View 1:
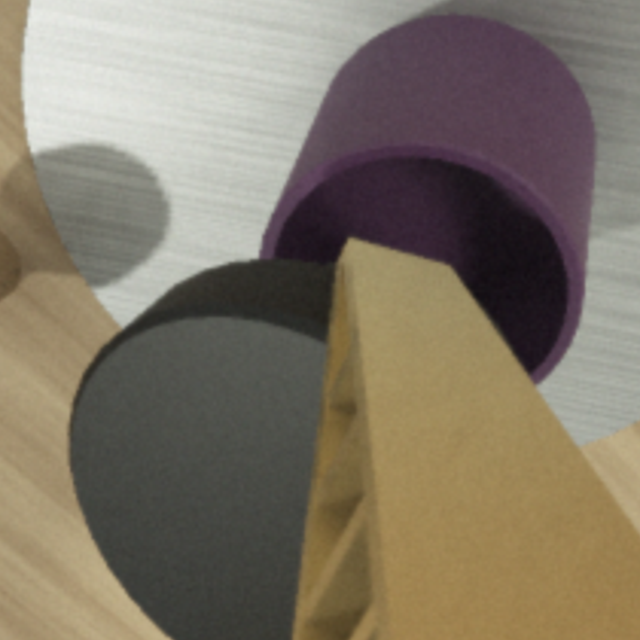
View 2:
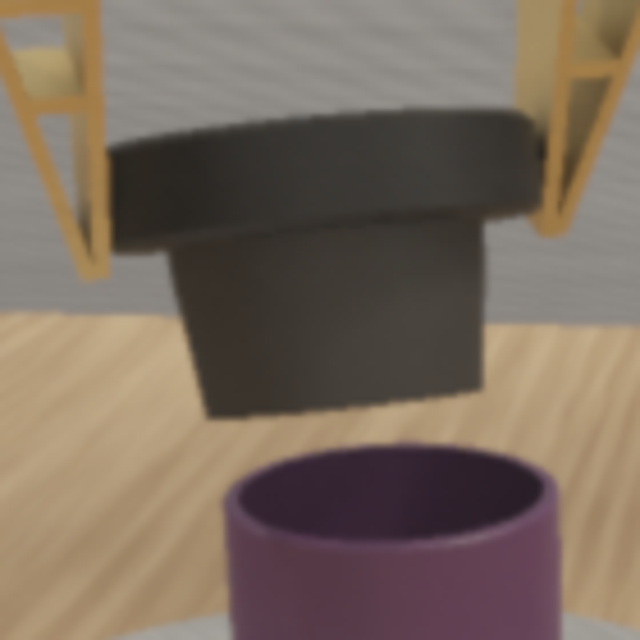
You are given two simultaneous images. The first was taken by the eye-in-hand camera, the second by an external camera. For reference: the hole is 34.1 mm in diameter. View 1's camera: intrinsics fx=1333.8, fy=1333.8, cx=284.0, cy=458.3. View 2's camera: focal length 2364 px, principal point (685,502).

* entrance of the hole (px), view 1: (416,292)
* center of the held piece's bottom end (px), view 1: (392,382)
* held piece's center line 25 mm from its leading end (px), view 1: (293,505)
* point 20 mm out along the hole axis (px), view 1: (389,396)
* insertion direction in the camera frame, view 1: [0.21, -0.63, 0.75]
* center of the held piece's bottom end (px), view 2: (346,404)
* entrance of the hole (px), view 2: (392,490)
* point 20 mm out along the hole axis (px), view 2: (386,316)
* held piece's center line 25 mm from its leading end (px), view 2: (319,175)
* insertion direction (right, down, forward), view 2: [0.00, 0.95, 0.32]
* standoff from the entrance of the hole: 10.7 mm
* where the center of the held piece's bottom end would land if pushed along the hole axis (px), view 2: (350,498)
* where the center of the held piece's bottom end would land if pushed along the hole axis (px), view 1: (406,328)
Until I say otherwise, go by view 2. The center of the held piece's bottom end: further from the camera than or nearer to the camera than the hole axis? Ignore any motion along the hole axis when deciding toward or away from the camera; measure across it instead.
nearer
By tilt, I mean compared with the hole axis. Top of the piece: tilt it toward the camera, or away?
Toward
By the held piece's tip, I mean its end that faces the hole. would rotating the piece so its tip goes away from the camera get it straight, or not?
yes
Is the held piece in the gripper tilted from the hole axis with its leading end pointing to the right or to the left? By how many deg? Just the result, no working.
right, 4 deg
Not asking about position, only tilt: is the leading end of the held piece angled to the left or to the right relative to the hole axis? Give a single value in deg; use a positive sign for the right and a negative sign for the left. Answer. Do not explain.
4
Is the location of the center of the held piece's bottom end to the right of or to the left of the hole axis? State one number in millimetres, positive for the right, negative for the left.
-4.7
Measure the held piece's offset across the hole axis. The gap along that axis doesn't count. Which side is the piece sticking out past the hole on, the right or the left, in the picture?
left
